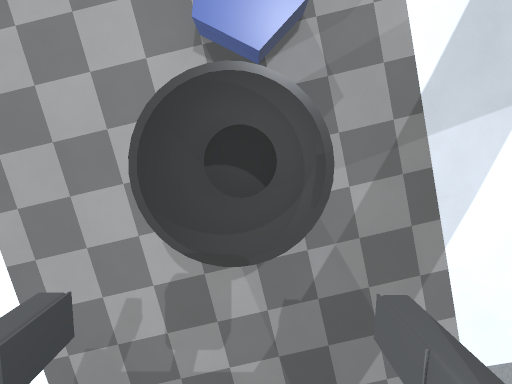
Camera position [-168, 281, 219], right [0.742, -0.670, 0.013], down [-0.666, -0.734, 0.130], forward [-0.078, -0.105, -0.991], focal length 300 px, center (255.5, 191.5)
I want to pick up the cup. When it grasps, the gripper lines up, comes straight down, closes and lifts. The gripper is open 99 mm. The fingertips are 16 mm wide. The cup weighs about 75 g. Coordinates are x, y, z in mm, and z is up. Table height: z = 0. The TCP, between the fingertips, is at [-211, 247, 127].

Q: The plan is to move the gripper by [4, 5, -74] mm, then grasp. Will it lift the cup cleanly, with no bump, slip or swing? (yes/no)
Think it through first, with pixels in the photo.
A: Open fingertips: [147, 233] and [322, 235]
Their height above the table: 53 mm
Way in: clear.
The fingers overlap it by 43 mm from their tips.
They meet a corner or a slope.
That's too steep for friction to hold.
Answer: no
